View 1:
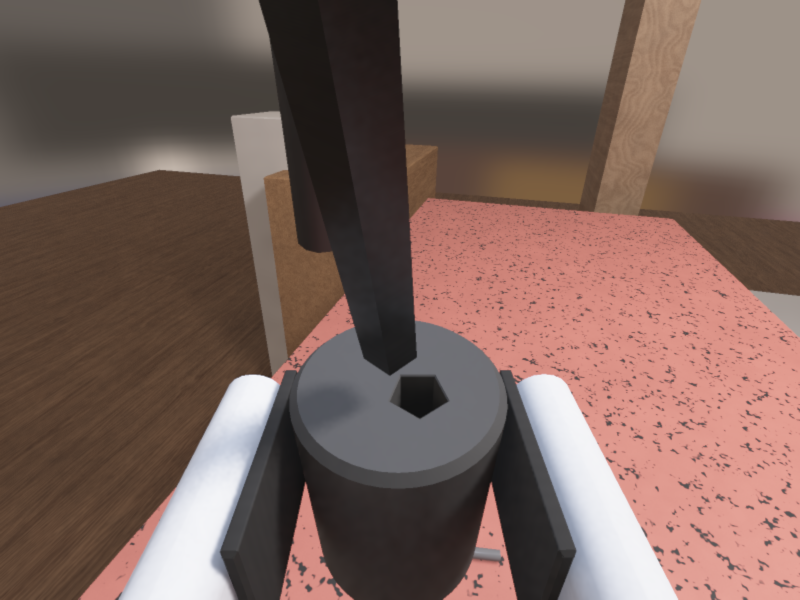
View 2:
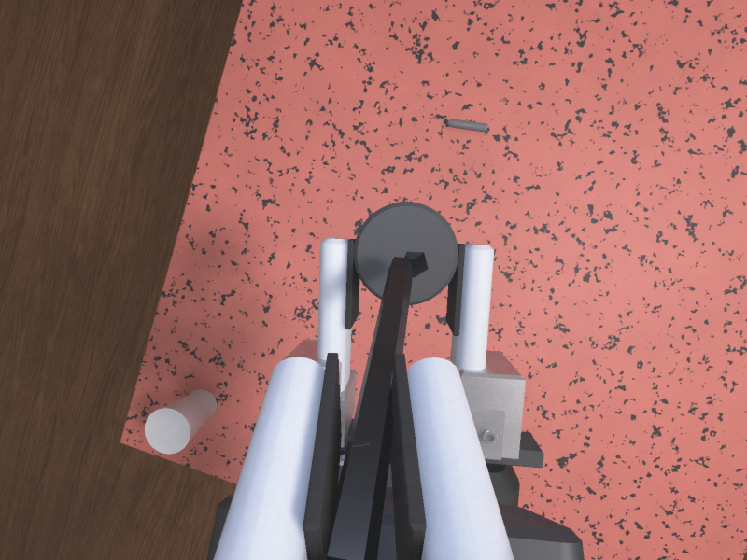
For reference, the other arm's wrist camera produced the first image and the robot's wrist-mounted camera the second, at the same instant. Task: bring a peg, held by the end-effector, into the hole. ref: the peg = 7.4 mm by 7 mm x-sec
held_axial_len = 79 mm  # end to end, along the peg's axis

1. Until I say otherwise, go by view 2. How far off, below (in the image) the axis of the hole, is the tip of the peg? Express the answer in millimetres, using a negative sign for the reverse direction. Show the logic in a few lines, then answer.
Tip at (401, 266), hole at (414, 263)
Gap along the axis ≈ 8.4 mm
Pushed straight in, it lands at (401, 262)
Its miss has a component of 1.6 px up in the image
Scale that way ≈ 3.09 px/mm
Offset = 1.6 / 3.09 = 0.5 mm
=> -0.5
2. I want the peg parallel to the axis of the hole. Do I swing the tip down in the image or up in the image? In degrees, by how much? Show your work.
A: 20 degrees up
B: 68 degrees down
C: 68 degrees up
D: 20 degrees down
Tip at (401, 266)
50 mm back along its center line: (377, 396)
If it were straight, that would be at (397, 315)
The difference has a component of 88.5 px down in the image
At about 5.19 px/mm, that's 88.5 / 5.19 = 17.1 mm
Its back end leans asin(17.1 / 50) = 20° that way, so its tip points up in the image
=> D
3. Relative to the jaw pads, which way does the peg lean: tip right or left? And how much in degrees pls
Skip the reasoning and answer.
right, 9 degrees
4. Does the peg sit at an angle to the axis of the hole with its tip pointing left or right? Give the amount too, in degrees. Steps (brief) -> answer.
Tip at (401, 266)
50 mm back along its center line: (377, 396)
If it were straight, that would be at (397, 315)
The difference has a component of 20.1 px left
At about 5.54 px/mm, that's 20.1 / 5.54 = 3.6 mm
Its back end leans asin(3.6 / 50) = 4° that way, so its tip points right
=> right, 4 degrees
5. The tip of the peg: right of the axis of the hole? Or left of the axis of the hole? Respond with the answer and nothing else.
left
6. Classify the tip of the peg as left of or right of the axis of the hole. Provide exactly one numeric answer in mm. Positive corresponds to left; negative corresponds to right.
+4.1
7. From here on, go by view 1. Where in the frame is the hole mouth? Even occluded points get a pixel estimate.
(418, 393)
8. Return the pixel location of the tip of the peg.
(390, 350)
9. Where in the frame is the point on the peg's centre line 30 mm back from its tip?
(361, 176)
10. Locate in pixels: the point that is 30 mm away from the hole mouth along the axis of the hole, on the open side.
(426, 205)
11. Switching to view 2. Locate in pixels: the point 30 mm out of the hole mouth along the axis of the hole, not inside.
(417, 283)
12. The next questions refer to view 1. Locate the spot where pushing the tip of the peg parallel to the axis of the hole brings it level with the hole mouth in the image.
(391, 391)
